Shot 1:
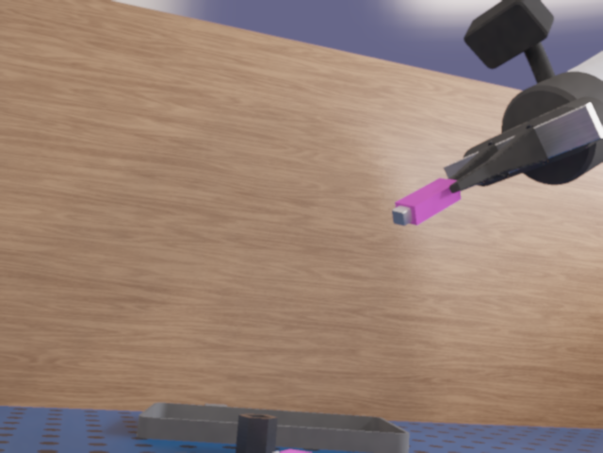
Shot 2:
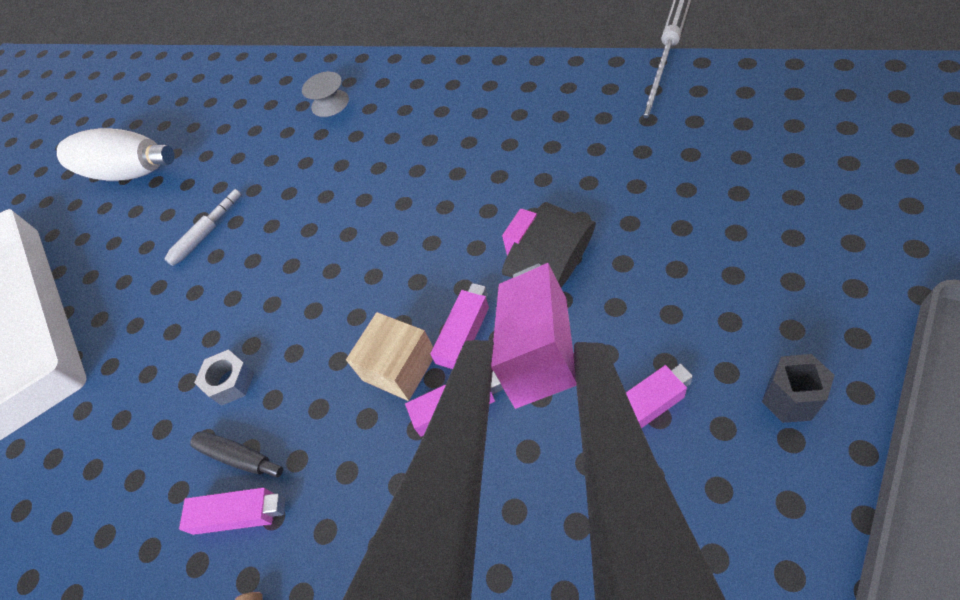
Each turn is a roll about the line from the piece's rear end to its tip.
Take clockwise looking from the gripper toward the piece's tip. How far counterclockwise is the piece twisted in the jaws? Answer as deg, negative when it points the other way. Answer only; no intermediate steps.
25.9

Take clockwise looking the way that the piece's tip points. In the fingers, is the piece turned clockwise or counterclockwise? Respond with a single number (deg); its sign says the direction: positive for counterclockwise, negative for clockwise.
25.9

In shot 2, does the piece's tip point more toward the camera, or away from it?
Away

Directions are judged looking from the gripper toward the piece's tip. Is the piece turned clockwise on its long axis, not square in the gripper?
No

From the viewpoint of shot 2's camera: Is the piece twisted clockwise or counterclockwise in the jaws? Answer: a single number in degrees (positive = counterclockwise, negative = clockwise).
25.9
